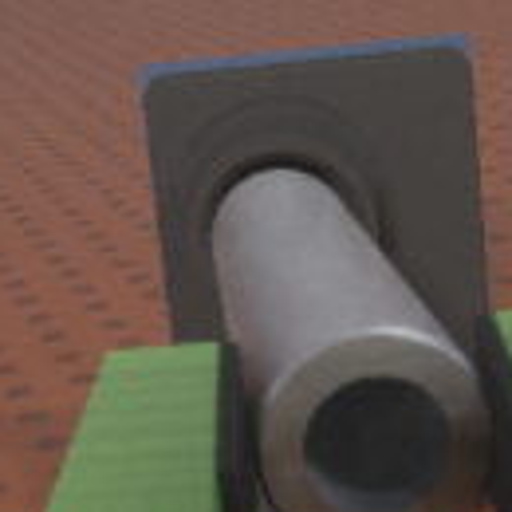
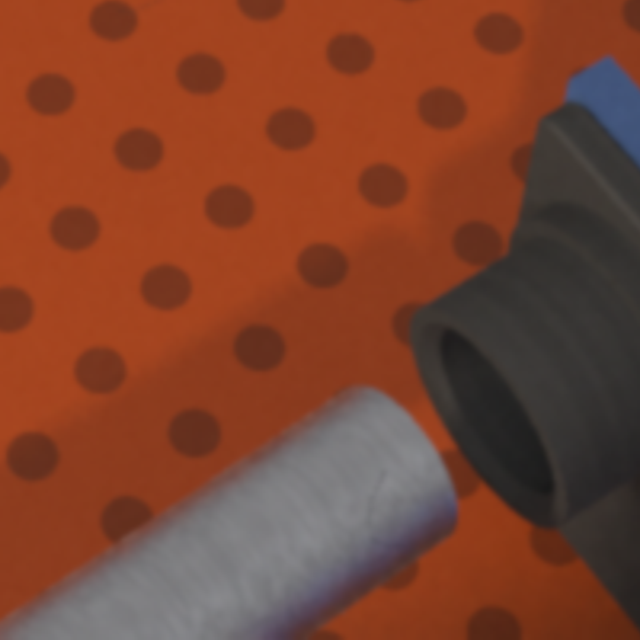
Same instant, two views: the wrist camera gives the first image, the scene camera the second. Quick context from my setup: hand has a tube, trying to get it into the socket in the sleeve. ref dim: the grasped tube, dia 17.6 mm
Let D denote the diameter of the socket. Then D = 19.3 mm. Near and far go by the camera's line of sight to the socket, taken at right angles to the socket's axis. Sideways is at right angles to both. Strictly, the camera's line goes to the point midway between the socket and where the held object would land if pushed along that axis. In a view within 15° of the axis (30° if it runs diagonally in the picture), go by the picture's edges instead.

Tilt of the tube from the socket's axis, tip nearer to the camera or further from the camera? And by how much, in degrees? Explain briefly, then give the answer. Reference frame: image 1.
If it were straight, the tube would be seen about 17° from end-on
It's seen about 11° from end-on
Its tail end leans 17 - 11 = 6° nearer to the camera, so its tip points further from the camera
Answer: 6 deg further

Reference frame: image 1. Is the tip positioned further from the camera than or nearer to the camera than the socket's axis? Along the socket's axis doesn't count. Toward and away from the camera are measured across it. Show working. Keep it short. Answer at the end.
Image 1: tip at (281, 238), socket at (282, 231)
Image 2: tip at (397, 462), socket at (486, 418)
Let g be the gap along the axis, d the offset away from image 1's camera, and s the offset to the right in image 1
s ≈ -0.3 mm
In image 1 it looks 0.9 mm out along the axis: 0.29 g + 0.96 d = 0.9
In image 2 it looks 10.0 mm out along the axis: 0.94 g + 0.32 d - 0.1 s = 10.0
Solving: g = 11.5 mm, d = -2.5 mm
Answer: Nearer

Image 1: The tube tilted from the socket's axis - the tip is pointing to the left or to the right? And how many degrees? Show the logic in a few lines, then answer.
Tip at (281, 238)
50 mm back along its center line: (323, 329)
If it were straight, that would be at (292, 393)
The difference has a component of 35.0 px to the right
At about 10.63 px/mm, that's 35.0 / 10.63 = 3.3 mm
Its tail end leans asin(3.3 / 50) = 4° that way, so its tip points to the left
Answer: 4 deg left
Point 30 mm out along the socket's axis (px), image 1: (289, 307)
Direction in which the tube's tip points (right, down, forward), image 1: [-0.08, 0.00, 1.00]
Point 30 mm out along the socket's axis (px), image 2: (249, 571)
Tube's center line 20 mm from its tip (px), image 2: (247, 566)
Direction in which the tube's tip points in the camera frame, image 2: [0.80, -0.40, 0.44]
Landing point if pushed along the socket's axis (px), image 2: (487, 405)
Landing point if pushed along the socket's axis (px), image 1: (279, 213)
